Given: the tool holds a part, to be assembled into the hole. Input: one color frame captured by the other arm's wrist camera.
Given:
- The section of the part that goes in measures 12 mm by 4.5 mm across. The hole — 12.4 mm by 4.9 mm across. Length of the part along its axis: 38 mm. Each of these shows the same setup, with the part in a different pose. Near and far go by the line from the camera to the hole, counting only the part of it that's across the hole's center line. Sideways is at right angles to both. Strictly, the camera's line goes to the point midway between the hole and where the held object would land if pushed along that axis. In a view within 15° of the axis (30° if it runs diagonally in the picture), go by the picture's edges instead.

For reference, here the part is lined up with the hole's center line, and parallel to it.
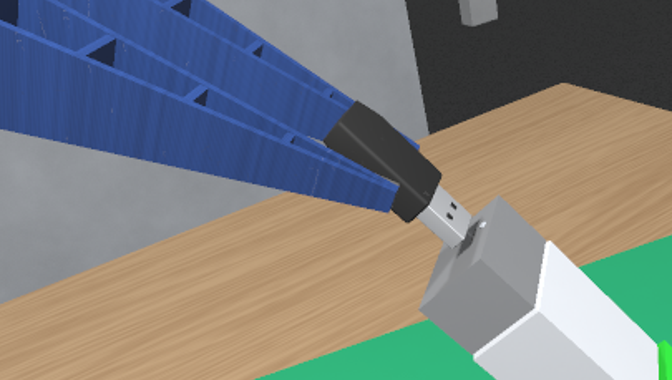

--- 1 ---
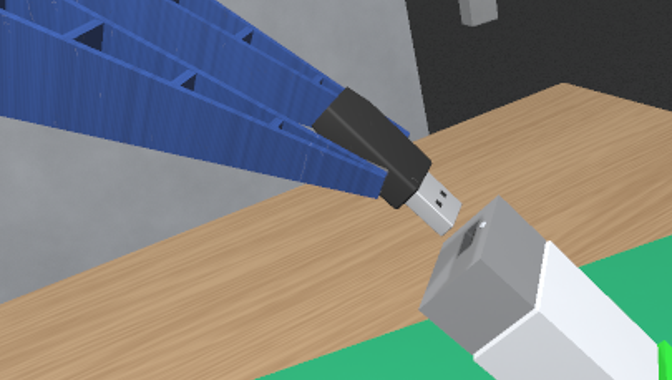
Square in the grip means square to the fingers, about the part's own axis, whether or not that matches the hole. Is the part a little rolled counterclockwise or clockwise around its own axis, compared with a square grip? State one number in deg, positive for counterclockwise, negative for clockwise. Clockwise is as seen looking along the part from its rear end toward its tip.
0
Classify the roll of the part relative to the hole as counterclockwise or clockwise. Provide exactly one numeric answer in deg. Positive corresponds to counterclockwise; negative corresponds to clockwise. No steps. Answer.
0
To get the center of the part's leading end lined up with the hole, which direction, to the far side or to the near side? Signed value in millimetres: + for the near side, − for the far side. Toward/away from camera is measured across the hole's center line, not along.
+1.4
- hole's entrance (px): [468, 238]
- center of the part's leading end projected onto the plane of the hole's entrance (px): [468, 235]
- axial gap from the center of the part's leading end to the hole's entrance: 5.6 mm

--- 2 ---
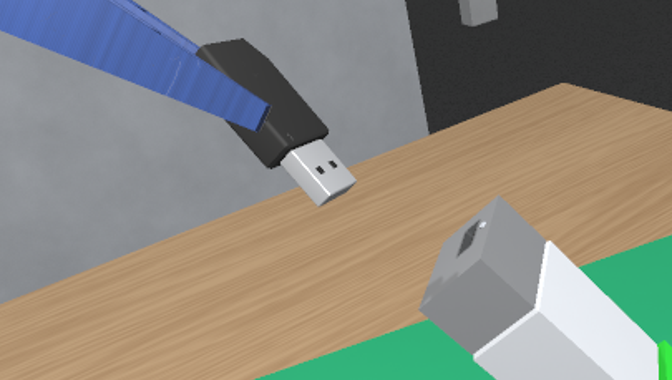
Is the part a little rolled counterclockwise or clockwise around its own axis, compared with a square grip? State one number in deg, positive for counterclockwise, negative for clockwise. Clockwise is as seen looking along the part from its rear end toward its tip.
-25
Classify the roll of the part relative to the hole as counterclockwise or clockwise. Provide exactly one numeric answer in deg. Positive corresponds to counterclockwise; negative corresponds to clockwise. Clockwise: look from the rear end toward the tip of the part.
-2
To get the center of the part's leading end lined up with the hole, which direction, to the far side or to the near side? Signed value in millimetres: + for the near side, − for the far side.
-10.2
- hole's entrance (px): [468, 238]
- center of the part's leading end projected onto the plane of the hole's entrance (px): [441, 284]
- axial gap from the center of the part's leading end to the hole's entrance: 30.4 mm

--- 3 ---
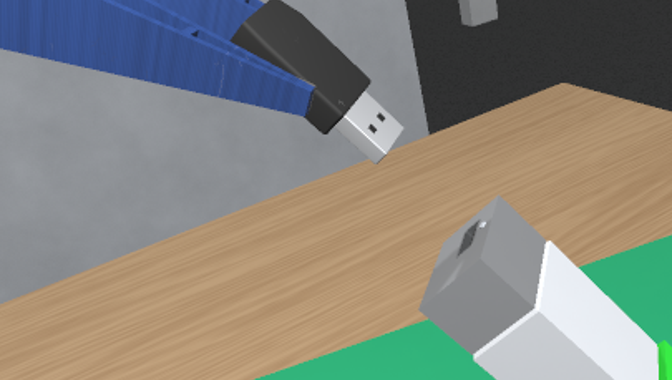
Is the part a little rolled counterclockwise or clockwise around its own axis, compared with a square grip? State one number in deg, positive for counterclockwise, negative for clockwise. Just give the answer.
-13
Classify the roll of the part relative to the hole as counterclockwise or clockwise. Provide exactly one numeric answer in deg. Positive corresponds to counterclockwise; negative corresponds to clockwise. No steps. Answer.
-11
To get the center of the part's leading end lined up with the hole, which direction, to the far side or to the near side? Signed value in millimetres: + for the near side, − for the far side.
-1.9
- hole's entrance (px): [468, 238]
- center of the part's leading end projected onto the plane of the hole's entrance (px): [479, 229]
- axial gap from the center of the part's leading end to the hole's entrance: 28.1 mm

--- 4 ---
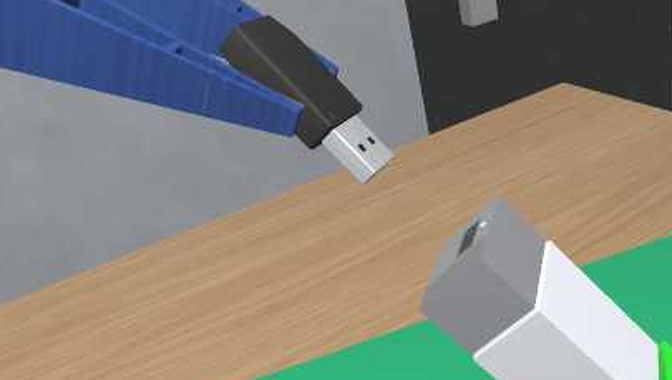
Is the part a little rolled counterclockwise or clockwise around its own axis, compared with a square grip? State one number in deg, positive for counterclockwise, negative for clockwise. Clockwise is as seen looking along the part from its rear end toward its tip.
0
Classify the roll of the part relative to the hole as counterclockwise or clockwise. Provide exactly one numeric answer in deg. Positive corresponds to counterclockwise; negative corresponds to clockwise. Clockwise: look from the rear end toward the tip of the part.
0
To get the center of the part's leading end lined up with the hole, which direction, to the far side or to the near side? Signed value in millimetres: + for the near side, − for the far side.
-12.6
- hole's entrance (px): [468, 238]
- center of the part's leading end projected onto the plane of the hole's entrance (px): [471, 254]
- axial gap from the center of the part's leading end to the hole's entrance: 27.5 mm
